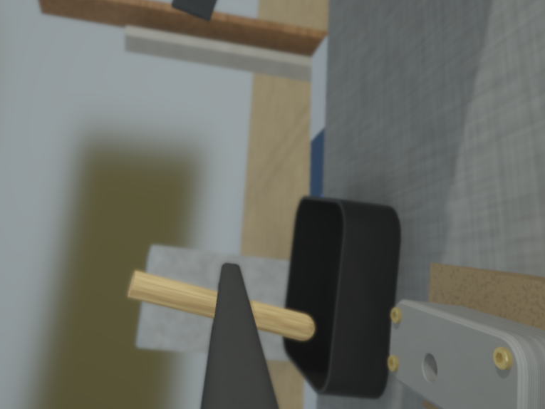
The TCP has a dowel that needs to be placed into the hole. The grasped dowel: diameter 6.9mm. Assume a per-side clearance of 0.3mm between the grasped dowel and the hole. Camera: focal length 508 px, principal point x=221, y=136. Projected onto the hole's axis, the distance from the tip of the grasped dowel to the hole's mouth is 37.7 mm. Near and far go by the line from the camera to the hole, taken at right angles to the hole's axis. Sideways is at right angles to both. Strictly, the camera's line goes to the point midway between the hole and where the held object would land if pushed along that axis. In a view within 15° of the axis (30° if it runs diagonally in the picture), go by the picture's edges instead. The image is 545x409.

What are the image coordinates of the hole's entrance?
x=429, y=367

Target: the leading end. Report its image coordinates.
x=313, y=329

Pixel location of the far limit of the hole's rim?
x=422, y=366

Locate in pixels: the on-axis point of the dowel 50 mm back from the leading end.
x=135, y=284

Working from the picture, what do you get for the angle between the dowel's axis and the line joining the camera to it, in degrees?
64.8°

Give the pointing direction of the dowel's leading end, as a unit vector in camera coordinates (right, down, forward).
[0.94, 0.30, 0.18]

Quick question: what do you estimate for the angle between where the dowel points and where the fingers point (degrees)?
85.8°

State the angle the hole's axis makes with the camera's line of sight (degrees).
59.3°

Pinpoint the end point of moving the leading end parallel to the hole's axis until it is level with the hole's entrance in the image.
x=441, y=342

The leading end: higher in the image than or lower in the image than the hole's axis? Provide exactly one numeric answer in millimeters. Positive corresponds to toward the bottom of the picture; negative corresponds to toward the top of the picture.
-7.0

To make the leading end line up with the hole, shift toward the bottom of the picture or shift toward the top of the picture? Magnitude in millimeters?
Down, 7.0 mm

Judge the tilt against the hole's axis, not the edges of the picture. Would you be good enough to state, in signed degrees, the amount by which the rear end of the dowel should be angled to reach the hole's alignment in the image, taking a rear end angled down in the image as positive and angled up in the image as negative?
+7.3°

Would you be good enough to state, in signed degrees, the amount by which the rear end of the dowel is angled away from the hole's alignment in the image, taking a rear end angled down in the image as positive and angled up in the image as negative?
-7.3°

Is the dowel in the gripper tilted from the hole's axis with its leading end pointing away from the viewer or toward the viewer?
Away

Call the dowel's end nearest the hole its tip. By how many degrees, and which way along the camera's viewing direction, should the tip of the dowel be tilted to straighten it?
6.0° toward the camera

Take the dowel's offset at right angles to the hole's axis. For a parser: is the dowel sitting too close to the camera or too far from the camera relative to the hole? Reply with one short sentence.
It is too close to the camera.
